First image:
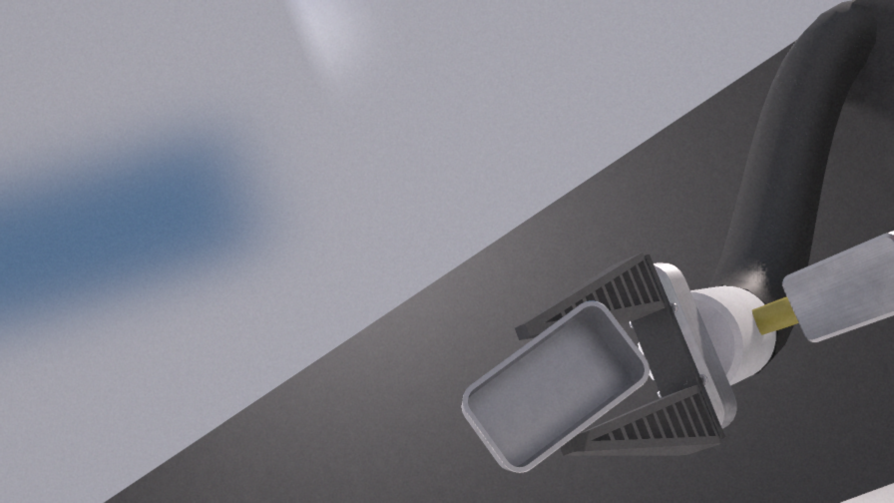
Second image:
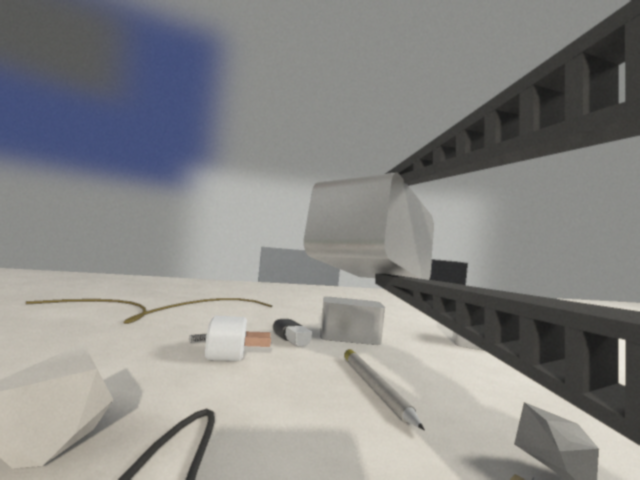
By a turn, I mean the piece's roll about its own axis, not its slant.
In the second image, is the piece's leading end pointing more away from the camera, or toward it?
away
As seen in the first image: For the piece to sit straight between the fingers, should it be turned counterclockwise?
no
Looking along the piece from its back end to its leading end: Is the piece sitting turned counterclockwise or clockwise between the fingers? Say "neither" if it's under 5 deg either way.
clockwise
